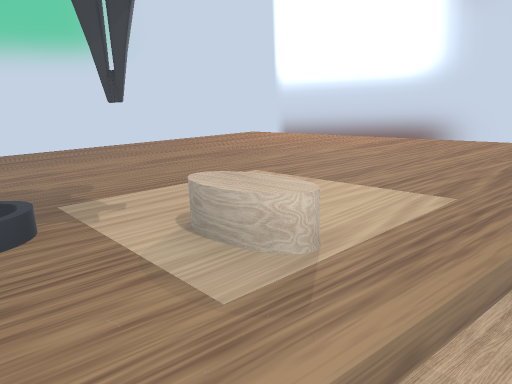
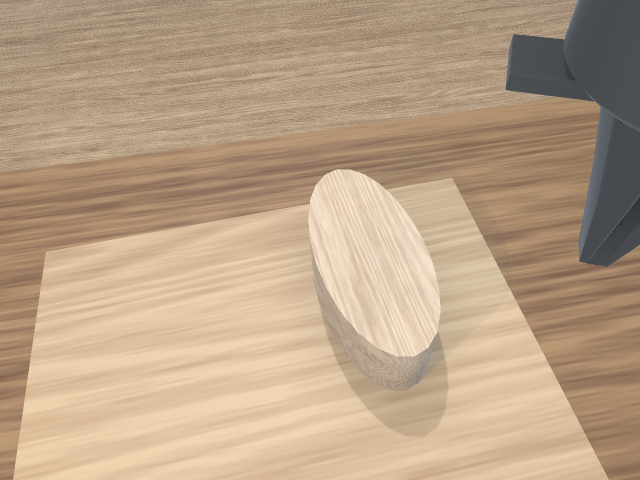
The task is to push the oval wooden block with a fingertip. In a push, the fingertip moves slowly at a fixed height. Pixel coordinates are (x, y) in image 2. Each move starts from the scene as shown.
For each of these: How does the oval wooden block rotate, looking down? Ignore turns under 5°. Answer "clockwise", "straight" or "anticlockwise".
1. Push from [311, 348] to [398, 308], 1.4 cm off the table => anticlockwise
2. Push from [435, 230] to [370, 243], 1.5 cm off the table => anticlockwise
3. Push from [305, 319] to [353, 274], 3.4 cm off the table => straight
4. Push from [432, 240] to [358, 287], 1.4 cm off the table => straight
